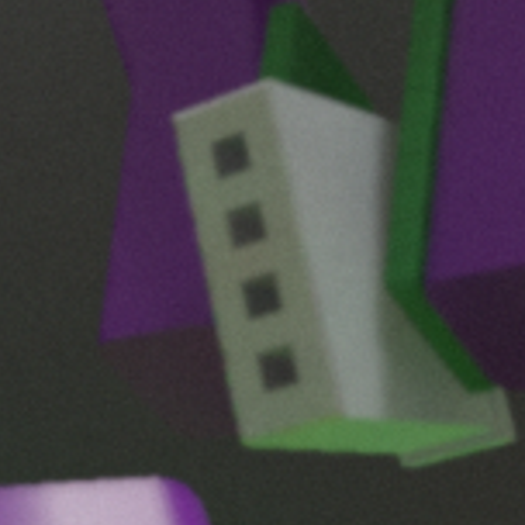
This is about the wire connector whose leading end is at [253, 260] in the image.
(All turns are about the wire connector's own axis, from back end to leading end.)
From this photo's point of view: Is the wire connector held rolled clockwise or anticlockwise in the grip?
anticlockwise
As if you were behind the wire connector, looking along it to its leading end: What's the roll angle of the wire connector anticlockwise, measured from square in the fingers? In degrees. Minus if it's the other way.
-6
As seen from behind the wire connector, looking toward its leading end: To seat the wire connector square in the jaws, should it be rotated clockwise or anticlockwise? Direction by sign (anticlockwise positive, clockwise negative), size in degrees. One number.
6
